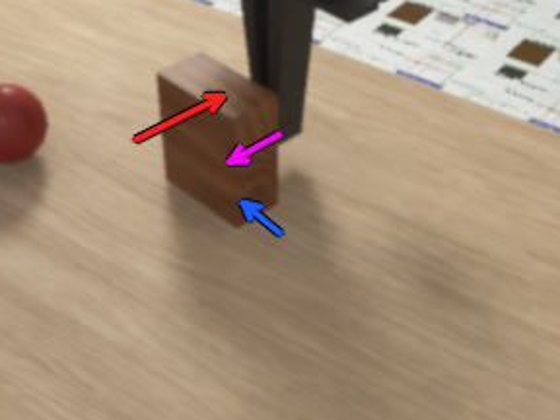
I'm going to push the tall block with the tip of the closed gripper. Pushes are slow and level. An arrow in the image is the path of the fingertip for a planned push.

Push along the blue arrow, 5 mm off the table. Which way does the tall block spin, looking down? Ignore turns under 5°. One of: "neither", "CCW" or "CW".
neither
